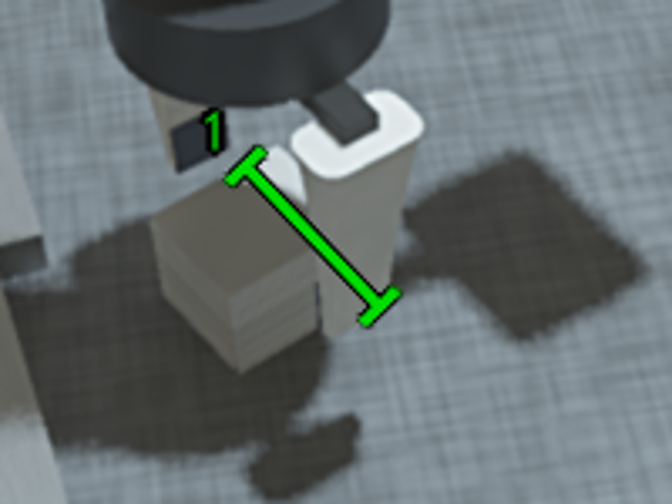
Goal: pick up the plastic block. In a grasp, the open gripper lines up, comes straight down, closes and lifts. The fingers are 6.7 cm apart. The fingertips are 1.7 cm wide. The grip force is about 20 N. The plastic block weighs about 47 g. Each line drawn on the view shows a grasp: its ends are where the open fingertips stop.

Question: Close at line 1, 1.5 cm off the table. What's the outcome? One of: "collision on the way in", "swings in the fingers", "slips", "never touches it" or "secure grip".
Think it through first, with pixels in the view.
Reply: Open fingertips: (245, 166) and (379, 306)
Way in: clear.
The fingers overlap it by 1.8 cm from their tips.
Width at the pads: 3.7 cm
Once gripped, the pads press on it head-on.
Weight: about 47 g
Center of mass: (258, 258), 1.8 cm horizontally from the middle of where it's gripped
The pads can hold that.
Answer: secure grip
